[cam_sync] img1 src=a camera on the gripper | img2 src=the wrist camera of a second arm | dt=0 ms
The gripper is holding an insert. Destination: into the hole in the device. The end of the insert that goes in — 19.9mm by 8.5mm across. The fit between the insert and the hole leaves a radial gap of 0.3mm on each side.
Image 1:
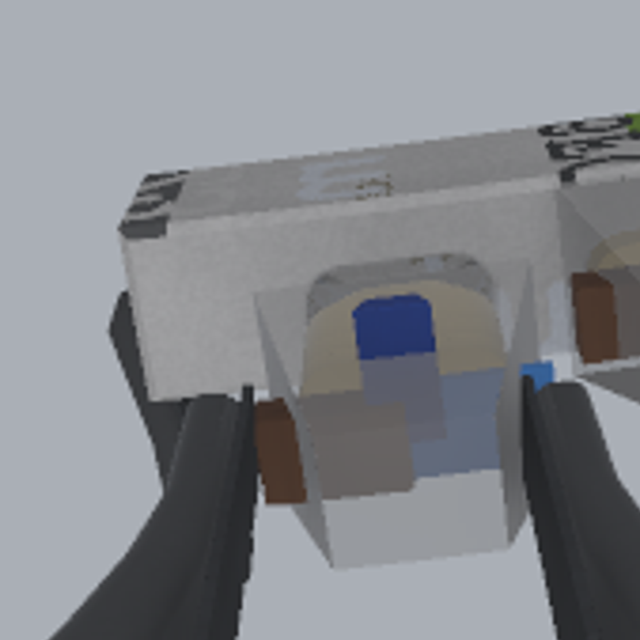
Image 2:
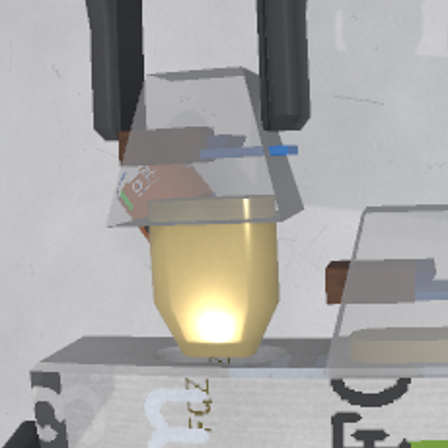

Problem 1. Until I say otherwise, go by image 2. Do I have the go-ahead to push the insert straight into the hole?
Yes. It's lined up and straight, so push it straight in.
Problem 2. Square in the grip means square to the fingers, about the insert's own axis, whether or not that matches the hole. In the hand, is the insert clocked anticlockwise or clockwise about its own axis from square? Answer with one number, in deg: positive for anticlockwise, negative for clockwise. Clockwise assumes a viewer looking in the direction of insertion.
5
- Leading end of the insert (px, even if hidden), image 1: (400, 305)
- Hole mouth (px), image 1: (400, 302)
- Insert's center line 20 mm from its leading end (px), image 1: (405, 380)
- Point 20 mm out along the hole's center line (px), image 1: (405, 377)
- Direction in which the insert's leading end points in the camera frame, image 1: [0.01, -0.17, 0.99]
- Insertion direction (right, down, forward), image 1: [0.01, -0.17, 0.99]
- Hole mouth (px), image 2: (219, 353)
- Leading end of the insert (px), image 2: (219, 353)
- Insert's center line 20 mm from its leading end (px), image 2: (211, 225)
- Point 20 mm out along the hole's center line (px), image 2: (212, 226)
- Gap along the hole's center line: 0.2 mm
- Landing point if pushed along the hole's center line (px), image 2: (219, 354)
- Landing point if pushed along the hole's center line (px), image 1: (400, 305)
